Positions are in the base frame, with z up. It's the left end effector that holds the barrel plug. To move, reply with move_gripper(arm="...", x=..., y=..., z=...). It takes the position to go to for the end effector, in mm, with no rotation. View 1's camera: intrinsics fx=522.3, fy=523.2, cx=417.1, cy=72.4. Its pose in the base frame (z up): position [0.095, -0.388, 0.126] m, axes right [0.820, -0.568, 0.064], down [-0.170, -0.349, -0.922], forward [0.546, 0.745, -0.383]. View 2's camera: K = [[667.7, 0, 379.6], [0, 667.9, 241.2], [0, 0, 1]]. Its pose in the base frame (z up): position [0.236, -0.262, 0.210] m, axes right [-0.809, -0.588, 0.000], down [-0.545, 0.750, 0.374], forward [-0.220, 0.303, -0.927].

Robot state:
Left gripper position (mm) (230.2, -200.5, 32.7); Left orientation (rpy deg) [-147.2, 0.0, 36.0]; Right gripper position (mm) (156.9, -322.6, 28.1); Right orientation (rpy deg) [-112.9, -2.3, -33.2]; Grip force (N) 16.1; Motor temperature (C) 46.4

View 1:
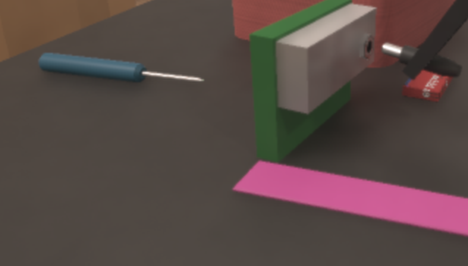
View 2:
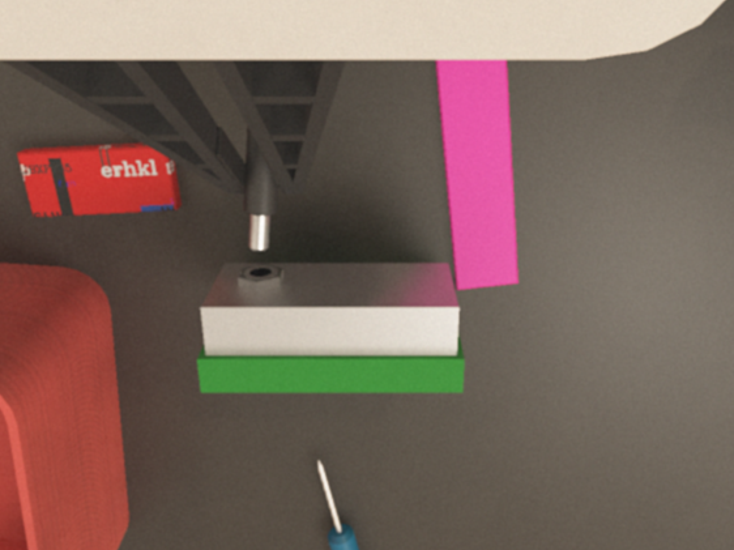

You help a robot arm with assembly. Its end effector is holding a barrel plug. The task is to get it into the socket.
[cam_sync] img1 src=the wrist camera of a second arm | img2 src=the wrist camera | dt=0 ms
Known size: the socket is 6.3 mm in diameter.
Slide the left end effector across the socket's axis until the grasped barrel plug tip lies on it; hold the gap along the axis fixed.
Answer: move_gripper(arm="left", x=230.2, y=-200.5, z=31.9)
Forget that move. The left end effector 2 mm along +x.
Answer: move_gripper(arm="left", x=232.2, y=-200.5, z=32.7)
